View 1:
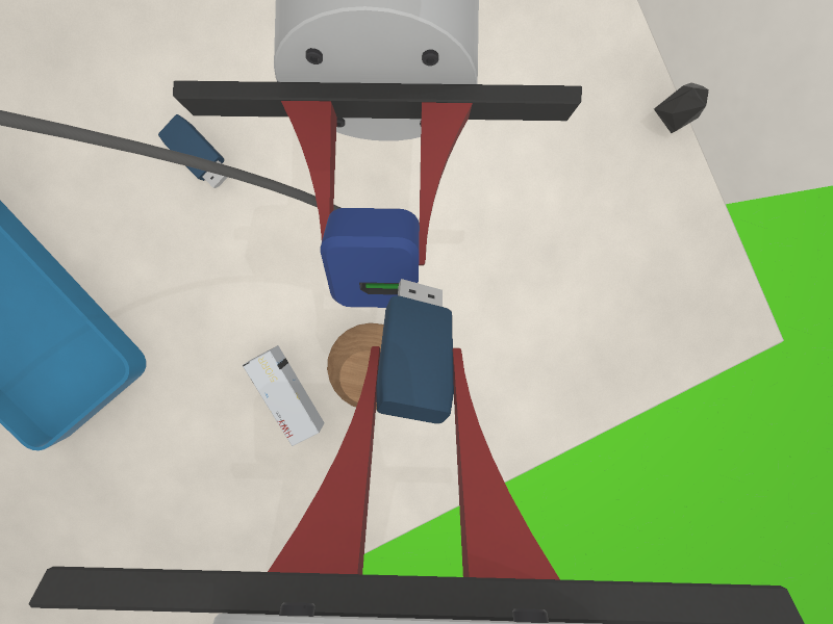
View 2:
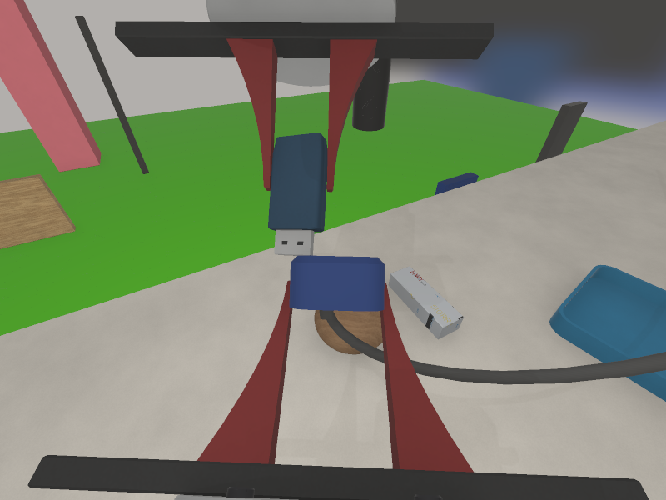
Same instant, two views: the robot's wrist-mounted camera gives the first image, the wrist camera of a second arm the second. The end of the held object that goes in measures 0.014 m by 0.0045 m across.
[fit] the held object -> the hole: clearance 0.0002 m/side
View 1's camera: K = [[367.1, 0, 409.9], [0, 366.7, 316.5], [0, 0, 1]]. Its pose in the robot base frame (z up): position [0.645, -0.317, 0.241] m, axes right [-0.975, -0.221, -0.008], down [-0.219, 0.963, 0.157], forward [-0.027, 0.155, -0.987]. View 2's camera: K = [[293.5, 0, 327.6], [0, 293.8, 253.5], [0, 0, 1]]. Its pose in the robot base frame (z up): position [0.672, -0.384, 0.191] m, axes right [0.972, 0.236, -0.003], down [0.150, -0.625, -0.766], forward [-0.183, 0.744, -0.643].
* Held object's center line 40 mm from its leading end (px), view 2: (301, 146)
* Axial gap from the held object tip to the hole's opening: 0.3 mm
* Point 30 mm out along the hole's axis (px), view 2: (329, 174)
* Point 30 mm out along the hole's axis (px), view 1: (375, 368)
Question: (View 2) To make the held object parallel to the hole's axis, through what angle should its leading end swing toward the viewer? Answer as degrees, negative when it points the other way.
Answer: -1
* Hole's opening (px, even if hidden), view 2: (327, 257)
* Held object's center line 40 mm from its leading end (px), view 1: (414, 404)
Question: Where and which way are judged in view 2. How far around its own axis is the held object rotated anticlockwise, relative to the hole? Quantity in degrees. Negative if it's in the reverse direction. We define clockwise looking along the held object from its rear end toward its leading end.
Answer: -18
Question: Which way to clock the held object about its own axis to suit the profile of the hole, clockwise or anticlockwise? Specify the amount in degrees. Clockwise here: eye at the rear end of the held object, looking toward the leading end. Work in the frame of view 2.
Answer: Anticlockwise, 18 degrees
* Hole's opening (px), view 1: (383, 288)
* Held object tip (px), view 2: (294, 255)
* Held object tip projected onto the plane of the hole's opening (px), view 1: (419, 287)
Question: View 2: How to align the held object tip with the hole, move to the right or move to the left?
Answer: Right
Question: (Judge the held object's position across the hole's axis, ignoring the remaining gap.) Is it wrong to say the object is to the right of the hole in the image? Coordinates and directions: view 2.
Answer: Yes
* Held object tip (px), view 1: (419, 288)
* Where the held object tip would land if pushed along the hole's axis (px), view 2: (294, 256)
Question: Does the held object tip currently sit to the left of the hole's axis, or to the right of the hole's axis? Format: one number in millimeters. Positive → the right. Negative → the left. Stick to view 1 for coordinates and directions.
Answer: 11.9
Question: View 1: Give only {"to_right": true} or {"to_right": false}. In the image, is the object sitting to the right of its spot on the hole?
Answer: {"to_right": true}
